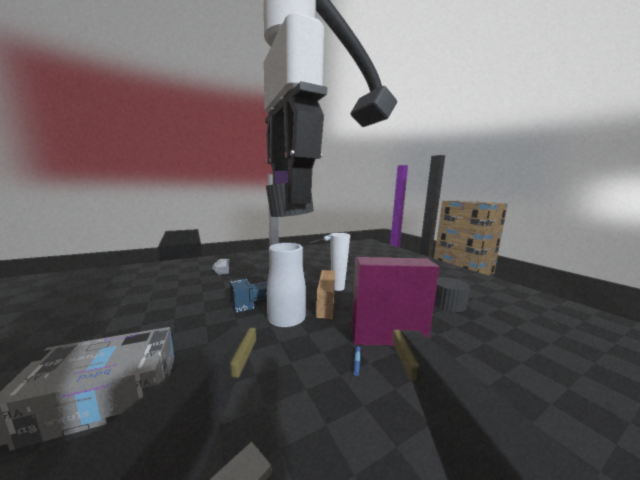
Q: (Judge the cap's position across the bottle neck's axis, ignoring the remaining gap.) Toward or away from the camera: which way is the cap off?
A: Toward the camera
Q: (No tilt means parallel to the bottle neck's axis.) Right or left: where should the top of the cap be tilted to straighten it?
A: right
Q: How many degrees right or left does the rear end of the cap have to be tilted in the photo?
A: 8° right.
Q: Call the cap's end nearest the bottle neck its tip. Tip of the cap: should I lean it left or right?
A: Left.
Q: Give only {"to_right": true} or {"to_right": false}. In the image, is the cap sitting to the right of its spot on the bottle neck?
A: {"to_right": true}
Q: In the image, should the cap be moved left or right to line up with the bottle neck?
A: Left
